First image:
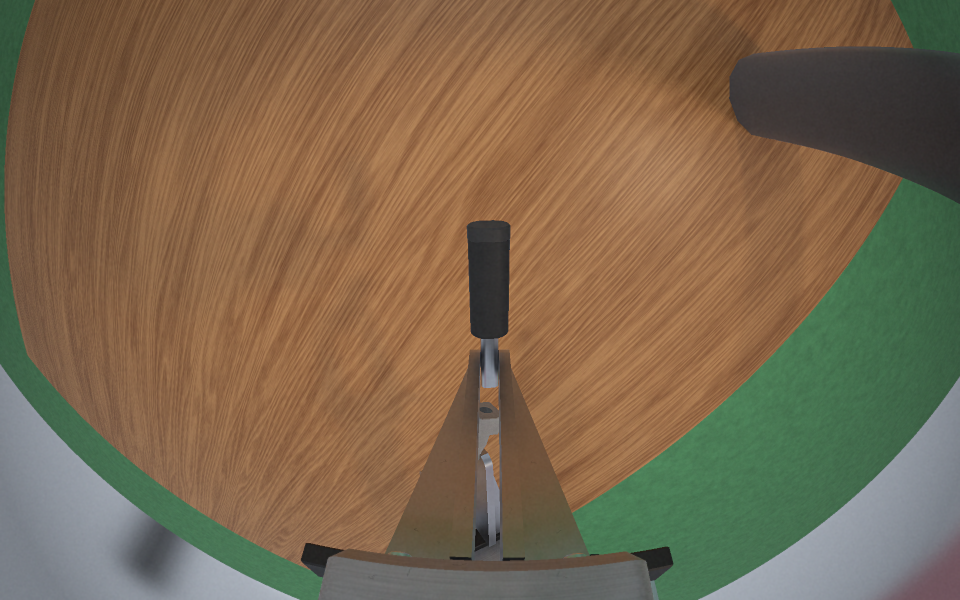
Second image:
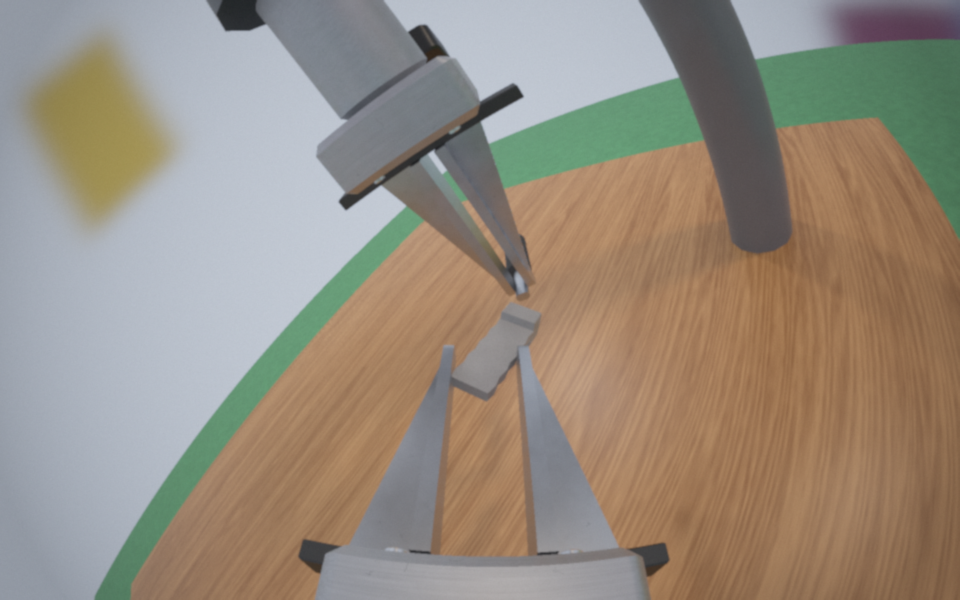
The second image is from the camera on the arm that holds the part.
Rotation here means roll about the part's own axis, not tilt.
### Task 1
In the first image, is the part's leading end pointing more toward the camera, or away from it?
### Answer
Toward

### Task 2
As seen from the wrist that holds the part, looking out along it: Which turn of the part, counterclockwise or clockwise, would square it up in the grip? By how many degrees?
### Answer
Counterclockwise, 6.2°
